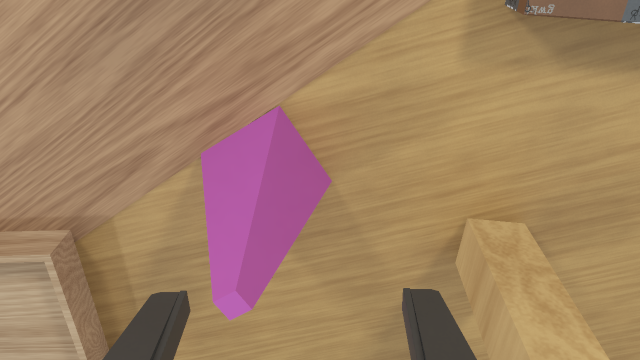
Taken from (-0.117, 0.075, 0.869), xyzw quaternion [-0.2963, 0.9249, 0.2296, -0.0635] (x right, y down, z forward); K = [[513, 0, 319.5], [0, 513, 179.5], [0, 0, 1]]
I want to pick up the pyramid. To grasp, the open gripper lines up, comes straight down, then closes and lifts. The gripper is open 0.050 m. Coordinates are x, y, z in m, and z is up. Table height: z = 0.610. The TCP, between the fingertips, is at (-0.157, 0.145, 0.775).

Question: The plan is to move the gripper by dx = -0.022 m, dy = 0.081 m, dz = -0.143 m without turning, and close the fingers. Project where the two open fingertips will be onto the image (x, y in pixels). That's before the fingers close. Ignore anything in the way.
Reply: (217, 238) and (307, 237)

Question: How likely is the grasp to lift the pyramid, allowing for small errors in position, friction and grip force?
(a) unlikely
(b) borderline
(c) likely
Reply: a

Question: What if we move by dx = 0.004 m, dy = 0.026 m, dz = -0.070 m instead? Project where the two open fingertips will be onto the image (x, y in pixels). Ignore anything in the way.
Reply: (192, 213) and (326, 211)

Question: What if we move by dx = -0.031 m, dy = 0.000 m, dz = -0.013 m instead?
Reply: (301, 319) and (485, 318)

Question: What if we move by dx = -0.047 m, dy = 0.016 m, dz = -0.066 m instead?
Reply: (318, 267) and (448, 266)
